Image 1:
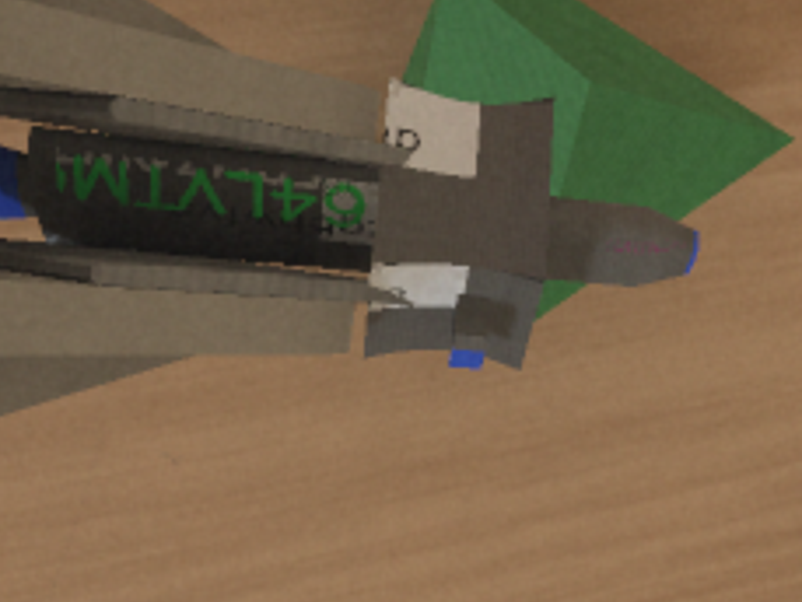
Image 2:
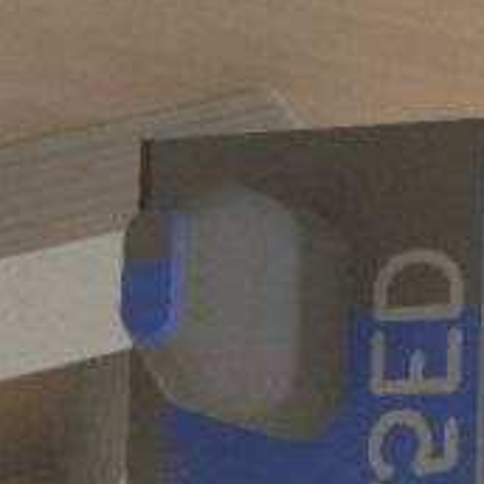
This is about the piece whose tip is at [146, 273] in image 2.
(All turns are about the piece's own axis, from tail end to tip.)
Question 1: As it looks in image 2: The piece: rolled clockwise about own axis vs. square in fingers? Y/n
yes
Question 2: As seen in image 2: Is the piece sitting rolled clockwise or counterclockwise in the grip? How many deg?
clockwise, 29°
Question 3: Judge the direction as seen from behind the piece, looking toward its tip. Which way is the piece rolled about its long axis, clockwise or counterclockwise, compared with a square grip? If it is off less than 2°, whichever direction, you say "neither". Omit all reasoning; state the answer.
counterclockwise
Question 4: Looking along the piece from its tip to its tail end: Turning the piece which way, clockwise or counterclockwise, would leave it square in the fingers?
counterclockwise
